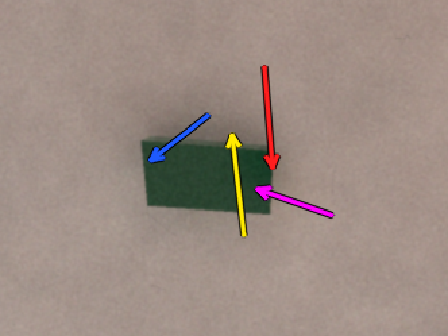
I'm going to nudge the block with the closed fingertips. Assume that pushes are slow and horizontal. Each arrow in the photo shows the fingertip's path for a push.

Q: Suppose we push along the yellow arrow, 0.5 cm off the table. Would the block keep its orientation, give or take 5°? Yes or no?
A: No
